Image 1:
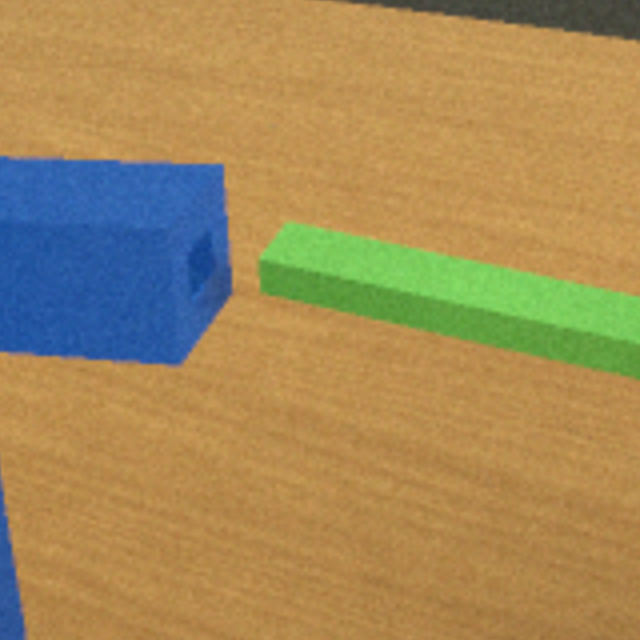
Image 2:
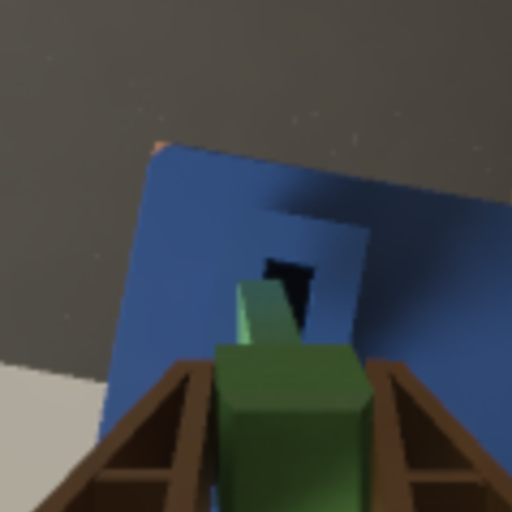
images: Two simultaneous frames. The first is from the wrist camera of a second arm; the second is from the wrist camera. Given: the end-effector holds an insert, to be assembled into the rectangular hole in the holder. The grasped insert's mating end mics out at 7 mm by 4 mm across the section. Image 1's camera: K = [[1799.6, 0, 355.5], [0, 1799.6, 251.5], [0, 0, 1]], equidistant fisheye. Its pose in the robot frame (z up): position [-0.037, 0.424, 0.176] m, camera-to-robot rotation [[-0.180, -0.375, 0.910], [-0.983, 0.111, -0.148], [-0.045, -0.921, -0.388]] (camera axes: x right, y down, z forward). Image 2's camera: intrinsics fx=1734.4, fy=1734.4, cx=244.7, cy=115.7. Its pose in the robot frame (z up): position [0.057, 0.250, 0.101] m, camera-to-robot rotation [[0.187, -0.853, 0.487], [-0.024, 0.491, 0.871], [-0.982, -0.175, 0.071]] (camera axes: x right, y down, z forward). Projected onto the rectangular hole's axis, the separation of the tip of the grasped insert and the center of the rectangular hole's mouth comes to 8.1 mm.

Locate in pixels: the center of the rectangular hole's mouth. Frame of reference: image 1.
[202, 262]
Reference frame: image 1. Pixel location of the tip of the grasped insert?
[273, 256]
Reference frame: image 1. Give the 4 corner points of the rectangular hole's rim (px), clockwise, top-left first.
[212, 225], [216, 269], [191, 301], [187, 255]
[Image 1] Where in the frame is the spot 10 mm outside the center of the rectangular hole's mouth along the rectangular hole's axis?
[298, 268]
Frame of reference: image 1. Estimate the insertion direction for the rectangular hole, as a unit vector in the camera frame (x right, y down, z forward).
[-0.97, -0.05, 0.23]
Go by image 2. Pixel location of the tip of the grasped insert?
[259, 316]
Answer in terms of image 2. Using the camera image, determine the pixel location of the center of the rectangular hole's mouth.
[284, 300]
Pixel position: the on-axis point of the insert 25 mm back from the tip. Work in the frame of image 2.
[271, 366]
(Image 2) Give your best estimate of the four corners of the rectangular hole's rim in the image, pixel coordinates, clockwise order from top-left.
[268, 257], [315, 266], [301, 343], [254, 334]
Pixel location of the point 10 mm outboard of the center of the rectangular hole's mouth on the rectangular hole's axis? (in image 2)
[281, 300]
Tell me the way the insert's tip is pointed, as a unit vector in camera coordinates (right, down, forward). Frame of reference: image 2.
[-0.03, -0.05, 1.00]
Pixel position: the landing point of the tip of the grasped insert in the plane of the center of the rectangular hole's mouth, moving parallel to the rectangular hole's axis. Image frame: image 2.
[262, 315]
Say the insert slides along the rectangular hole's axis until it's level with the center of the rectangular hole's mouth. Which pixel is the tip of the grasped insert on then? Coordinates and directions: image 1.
[194, 252]
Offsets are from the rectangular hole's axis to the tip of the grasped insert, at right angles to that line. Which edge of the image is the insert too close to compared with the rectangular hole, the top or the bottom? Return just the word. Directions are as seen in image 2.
bottom
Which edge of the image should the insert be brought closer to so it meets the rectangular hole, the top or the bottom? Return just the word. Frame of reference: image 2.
top
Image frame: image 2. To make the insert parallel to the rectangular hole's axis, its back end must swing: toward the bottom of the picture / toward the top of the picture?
Up
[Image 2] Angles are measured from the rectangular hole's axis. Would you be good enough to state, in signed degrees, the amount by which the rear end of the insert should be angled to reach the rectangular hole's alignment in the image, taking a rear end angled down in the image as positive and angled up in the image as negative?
-9°
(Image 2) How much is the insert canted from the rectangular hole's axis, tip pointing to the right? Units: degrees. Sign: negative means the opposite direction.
-5
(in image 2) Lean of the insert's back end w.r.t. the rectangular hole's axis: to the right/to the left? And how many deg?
5° right
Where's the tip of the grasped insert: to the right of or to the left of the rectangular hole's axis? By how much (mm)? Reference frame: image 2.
2.2 mm left
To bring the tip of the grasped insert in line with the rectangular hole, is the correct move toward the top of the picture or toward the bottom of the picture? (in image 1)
Down
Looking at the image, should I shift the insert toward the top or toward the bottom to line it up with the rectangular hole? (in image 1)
Shift it toward the bottom of the image.
